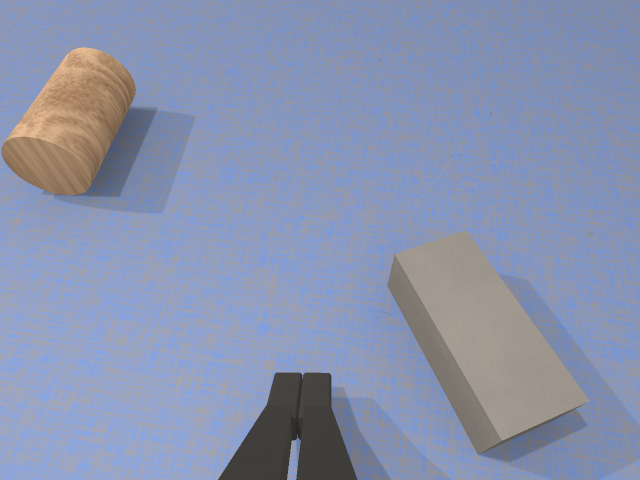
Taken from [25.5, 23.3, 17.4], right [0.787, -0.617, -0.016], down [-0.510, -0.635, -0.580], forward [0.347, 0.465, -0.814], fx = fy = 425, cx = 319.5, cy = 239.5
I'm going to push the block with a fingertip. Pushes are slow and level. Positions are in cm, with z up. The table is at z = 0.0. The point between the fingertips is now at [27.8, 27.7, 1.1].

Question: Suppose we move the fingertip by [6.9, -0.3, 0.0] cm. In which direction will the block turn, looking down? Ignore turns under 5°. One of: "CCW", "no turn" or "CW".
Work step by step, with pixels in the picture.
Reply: The push goes from [302, 383] to [433, 288].
In the picture, it goes mostly right.
The center of mass is at [471, 333].
The push's line passes above the center of mass.
Pushing right, above the center of mass, turns it clockwise.
Answer: CW

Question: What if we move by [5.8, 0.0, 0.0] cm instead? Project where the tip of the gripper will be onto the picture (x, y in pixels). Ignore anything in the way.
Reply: [410, 298]

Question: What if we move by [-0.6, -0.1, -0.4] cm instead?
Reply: [291, 397]

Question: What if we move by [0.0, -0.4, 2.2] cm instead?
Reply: [307, 373]
